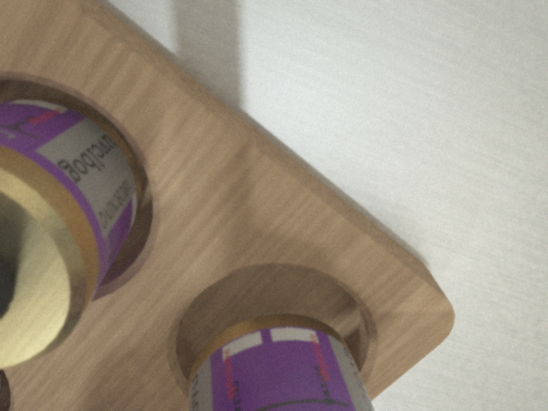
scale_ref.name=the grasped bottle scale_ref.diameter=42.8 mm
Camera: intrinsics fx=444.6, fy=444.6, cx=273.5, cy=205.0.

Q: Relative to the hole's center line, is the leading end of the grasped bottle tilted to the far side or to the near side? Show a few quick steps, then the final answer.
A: Leading end at (271, 372)
10 mm back along its center line: (277, 403)
If it were straight, that would be at (272, 402)
The difference has a component of 1.7 px to the far side
At about 2.99 px/mm, that's 1.7 / 2.99 = 0.6 mm
Its tail end leans asin(0.6 / 10) = 3° that way, so its leading end points to the near side
=> Near side
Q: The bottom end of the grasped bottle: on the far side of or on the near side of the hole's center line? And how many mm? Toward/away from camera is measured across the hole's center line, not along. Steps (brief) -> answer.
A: Leading end at (271, 372), hole at (273, 354)
Gap along the axis ≈ 2.7 mm
Pushed straight in, it lands at (270, 364)
Its miss has a component of 10.6 px to the far side
Scale that way ≈ 2.88 px/mm
Offset = 10.6 / 2.88 = 3.7 mm
=> 3.7 mm to the far side
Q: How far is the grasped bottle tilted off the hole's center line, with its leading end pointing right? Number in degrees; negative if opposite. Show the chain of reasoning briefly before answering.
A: Leading end at (271, 372)
10 mm back along its center line: (277, 403)
If it were straight, that would be at (272, 402)
The difference has a component of 4.8 px right
At about 4.08 px/mm, that's 4.8 / 4.08 = 1.2 mm
Its tail end leans asin(1.2 / 10) = 7° that way, so its leading end points left
=> -7
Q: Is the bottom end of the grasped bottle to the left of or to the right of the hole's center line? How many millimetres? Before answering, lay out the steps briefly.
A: Leading end at (271, 372), hole at (273, 354)
Gap along the axis ≈ 2.7 mm
Pushed straight in, it lands at (270, 364)
Its miss has a component of 3.3 px left
Scale that way ≈ 3.72 px/mm
Offset = 3.3 / 3.72 = 0.9 mm
=> 0.9 mm left
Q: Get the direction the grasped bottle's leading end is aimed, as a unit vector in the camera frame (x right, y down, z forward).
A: [-0.16, -0.45, 0.88]
